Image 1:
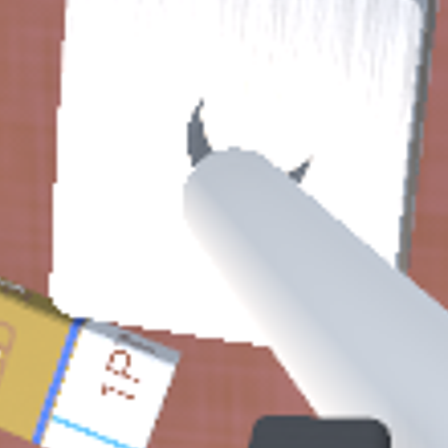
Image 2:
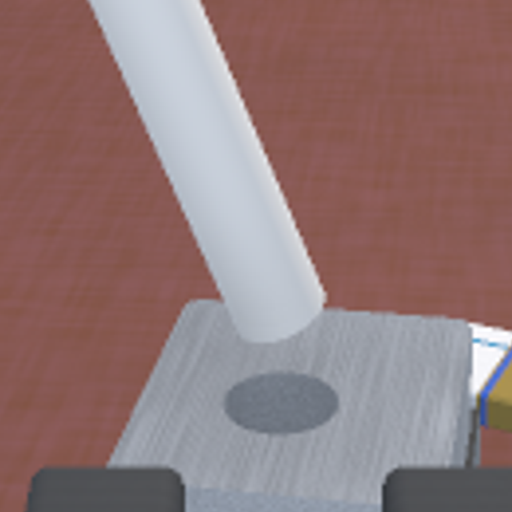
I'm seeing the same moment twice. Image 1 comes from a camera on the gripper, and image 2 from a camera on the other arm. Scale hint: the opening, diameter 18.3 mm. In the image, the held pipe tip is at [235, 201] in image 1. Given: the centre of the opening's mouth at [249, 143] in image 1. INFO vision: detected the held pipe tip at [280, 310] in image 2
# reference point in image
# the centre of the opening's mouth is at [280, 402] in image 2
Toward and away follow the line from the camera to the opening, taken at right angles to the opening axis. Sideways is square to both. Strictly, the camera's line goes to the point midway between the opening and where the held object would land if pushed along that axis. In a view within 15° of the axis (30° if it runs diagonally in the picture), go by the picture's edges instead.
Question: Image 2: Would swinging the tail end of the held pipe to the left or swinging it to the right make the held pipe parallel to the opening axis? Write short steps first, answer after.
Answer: Tip at [280, 310]
50 mm back along its center line: [164, 45]
If it were straight, that would be at [275, 9]
The difference has a component of 111.0 px to the left
At about 6.62 px/mm, that's 111.0 / 6.62 = 16.8 mm
Its tail end leans asin(16.8 / 50) = 20° that way, so its tip points to the right
Answer: Right
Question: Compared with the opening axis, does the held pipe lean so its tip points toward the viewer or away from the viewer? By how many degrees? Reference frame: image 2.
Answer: Away, 7°
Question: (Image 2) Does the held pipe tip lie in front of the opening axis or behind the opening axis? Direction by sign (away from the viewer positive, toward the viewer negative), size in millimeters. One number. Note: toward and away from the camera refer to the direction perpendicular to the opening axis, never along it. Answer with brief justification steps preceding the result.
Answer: Image 2: tip at [280, 310], opening at [280, 402]
Image 1: tip at [235, 201], opening at [249, 143]
Let g be the gap along the axis, d the offset away from image 2's camera, and s the offset to the right in image 2
s ≈ 0.2 mm
In image 2 it looks 13.7 mm out along the axis: 0.86 g + 0.51 d = 13.7
In image 1 it looks 7.9 mm out along the axis: 0.34 g + 0.79 d + 0.5 s = 7.9
Solving: g = 13.5 mm, d = 4.1 mm
Answer: 4.1
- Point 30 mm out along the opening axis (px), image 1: [211, 215]
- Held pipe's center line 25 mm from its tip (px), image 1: [269, 239]
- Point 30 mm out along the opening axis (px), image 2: [278, 225]
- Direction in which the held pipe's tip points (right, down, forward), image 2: [0.35, 0.89, 0.31]
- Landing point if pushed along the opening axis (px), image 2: [281, 388]
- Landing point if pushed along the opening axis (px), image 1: [251, 169]
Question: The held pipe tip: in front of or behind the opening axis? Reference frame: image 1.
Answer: Behind
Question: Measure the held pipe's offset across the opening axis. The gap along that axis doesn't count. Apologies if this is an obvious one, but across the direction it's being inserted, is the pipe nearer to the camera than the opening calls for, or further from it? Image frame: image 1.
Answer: further
